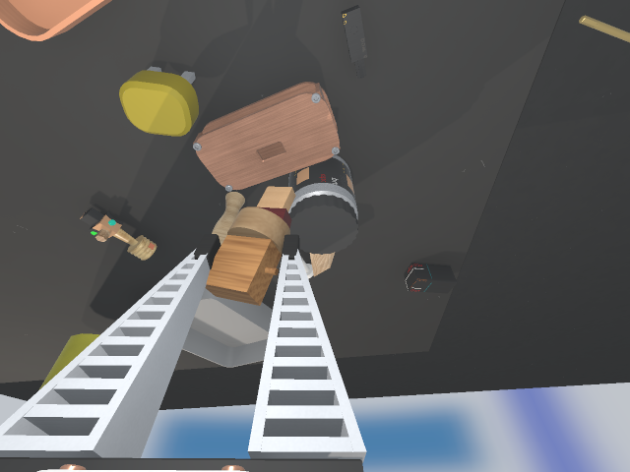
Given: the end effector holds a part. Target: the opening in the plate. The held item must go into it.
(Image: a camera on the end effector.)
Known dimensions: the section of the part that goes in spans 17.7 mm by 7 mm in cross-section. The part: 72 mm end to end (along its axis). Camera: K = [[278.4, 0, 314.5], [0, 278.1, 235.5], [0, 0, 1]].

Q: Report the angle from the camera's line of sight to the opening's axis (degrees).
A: 31.3°
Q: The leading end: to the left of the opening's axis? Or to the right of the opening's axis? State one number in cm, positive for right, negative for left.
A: 1.08
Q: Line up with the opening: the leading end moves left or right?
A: Left
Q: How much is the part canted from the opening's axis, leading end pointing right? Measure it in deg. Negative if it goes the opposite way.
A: 15.7
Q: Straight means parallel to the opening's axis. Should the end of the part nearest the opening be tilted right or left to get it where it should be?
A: left
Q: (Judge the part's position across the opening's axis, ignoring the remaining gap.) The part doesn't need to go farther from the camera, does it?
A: Yes, it does.
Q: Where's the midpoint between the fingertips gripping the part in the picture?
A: (252, 241)
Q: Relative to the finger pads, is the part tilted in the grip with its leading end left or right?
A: Right
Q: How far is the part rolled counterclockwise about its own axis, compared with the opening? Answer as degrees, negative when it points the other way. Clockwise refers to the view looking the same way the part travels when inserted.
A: -6.6
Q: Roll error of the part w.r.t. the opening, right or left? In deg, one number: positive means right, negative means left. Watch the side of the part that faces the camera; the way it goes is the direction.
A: 6.6
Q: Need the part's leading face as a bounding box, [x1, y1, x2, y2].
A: [268, 186, 295, 194]
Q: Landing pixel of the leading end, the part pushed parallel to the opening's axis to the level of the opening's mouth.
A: (286, 147)
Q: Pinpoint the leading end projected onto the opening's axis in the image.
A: (263, 195)
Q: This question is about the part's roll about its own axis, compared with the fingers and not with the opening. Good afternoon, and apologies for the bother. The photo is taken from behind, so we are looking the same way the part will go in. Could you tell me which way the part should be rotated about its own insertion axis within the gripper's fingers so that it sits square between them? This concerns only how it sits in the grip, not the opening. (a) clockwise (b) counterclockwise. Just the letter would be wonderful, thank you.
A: a
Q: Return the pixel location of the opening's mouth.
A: (271, 152)
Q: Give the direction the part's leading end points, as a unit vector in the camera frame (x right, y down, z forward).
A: [0.29, -0.80, 0.53]
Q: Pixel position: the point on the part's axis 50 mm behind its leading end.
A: (248, 256)
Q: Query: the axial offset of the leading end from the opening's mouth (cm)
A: 5.20 cm
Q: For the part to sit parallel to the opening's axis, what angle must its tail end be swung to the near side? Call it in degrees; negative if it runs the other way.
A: 12.7
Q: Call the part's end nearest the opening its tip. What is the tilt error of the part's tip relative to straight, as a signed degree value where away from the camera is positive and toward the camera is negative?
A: -12.7°
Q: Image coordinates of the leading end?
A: (281, 190)
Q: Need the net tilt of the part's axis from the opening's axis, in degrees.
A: 20.1°
